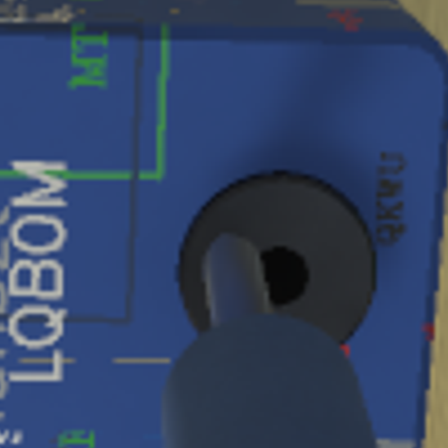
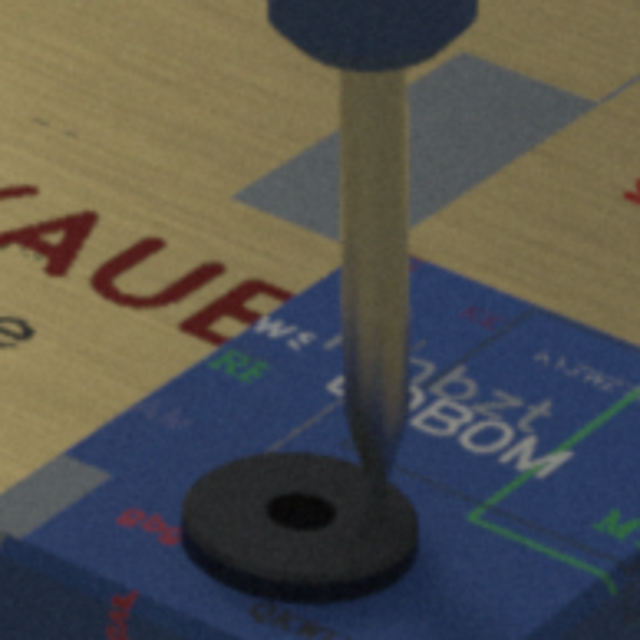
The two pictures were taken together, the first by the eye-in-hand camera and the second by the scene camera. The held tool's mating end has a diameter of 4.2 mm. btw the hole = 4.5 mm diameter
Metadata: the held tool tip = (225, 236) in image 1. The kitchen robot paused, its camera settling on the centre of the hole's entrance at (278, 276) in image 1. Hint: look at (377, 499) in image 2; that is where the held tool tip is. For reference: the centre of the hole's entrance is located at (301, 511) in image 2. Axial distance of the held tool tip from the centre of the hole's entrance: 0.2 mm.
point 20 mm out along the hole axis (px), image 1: (303, 346)
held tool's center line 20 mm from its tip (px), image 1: (245, 332)
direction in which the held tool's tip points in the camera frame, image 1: [0.00, -0.50, 0.86]
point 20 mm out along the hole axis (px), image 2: (325, 234)
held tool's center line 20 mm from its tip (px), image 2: (374, 213)
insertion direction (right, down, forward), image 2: [-0.06, 0.85, 0.53]
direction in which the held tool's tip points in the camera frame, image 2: [0.03, 0.88, 0.48]
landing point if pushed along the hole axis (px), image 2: (377, 501)
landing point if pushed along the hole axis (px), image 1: (225, 235)

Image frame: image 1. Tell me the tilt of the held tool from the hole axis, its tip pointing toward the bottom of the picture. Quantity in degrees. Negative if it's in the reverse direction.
-6

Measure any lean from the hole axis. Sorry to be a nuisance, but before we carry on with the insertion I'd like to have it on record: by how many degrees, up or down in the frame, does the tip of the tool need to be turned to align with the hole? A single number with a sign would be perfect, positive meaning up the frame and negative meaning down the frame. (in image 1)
-6°

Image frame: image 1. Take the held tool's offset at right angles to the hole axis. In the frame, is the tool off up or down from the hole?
up

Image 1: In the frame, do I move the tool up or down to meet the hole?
down

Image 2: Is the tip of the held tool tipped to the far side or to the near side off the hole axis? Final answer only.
near side

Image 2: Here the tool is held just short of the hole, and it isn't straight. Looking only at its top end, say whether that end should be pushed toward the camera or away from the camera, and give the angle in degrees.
Toward the camera, 3°
